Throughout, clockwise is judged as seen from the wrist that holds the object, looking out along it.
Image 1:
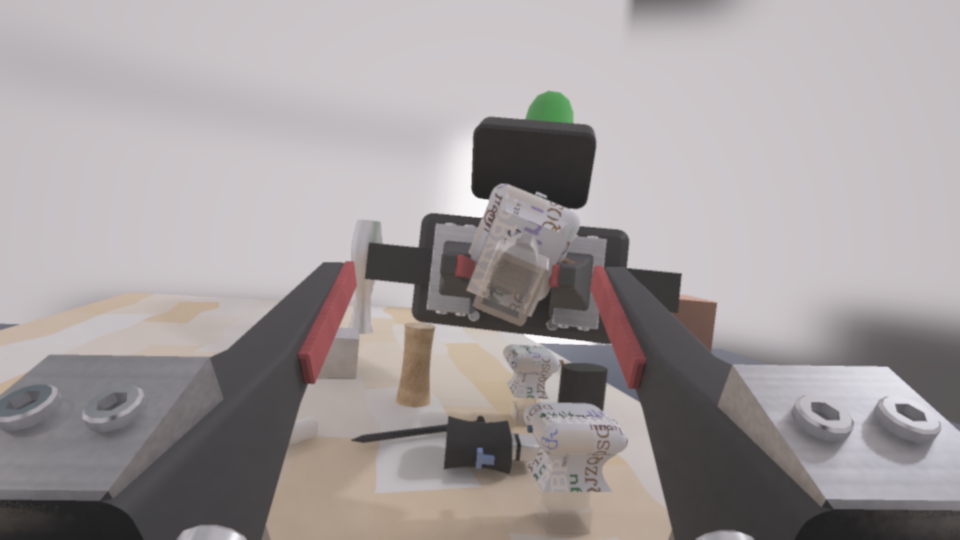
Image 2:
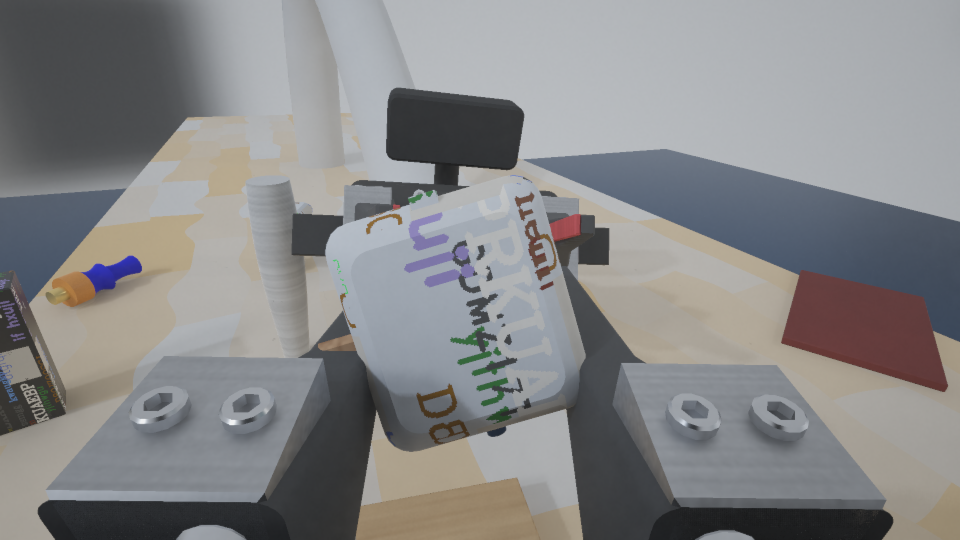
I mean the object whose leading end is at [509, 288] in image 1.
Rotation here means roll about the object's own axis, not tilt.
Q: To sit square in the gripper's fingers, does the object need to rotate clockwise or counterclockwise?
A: Clockwise
